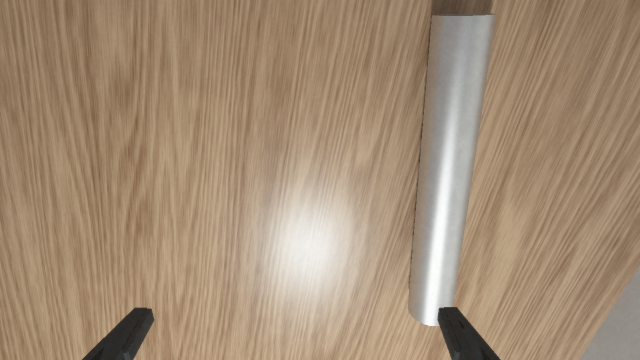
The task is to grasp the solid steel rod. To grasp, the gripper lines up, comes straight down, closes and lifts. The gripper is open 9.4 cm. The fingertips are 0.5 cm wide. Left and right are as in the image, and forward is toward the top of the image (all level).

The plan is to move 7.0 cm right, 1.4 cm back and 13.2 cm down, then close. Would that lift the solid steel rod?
Yes

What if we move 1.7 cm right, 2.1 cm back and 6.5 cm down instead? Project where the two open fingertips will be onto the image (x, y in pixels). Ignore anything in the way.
(245, 250) and (431, 249)
